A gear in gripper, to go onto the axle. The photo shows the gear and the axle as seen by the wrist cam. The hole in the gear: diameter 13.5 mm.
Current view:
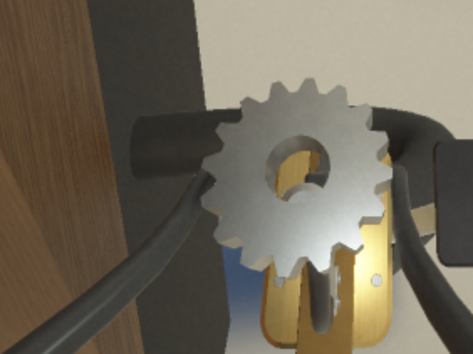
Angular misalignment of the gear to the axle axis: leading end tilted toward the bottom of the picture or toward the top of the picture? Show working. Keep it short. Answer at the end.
Leading end at (304, 180)
10 mm back along its center line: (299, 171)
If it were straight, that would be at (301, 174)
The difference has a component of 2.3 px toward the top of the picture
At about 4.94 px/mm, that's 2.3 / 4.94 = 0.5 mm
Its tail end leans asin(0.5 / 10) = 3° that way, so its leading end points toward the bottom of the picture
Answer: down
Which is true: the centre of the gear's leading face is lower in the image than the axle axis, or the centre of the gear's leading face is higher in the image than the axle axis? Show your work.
Leading end at (304, 180), axle at (304, 210)
Gap along the axis ≈ 3.1 mm
Pushed straight on, it lands at (305, 182)
Its miss has a component of 27.7 px toward the top of the picture
Scale that way ≈ 4.63 px/mm
Offset = 27.7 / 4.63 = 6.0 mm
Answer: higher
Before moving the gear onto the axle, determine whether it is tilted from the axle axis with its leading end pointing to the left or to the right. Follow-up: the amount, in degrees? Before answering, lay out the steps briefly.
Leading end at (304, 180)
10 mm back along its center line: (299, 171)
If it were straight, that would be at (301, 174)
The difference has a component of 1.4 px to the left
At about 4.71 px/mm, that's 1.4 / 4.71 = 0.3 mm
Its tail end leans asin(0.3 / 10) = 2° that way, so its leading end points to the right
Answer: right, 2°
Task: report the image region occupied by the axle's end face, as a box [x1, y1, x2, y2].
[285, 190, 322, 230]
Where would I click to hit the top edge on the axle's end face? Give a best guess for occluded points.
(305, 190)
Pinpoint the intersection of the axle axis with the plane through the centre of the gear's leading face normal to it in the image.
(302, 209)
